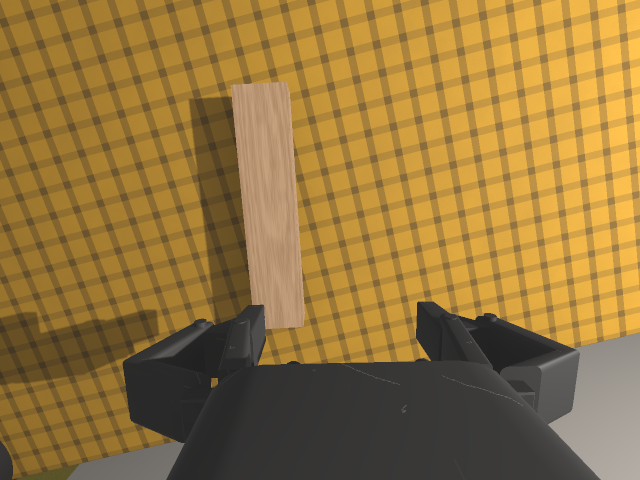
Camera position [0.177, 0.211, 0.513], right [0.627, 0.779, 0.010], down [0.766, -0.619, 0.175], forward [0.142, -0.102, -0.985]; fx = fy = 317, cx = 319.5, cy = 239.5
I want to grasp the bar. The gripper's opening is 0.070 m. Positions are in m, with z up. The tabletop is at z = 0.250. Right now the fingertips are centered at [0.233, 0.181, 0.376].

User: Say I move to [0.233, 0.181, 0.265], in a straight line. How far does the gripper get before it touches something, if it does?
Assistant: About 0.099 m

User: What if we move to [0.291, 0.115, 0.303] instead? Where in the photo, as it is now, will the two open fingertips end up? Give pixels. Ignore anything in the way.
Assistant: [264, 391] and [359, 389]

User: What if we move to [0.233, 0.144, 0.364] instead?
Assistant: [213, 355] and [351, 353]

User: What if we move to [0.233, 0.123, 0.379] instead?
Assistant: [171, 398] and [320, 394]

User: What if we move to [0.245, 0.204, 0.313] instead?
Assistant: [319, 274] and [426, 272]
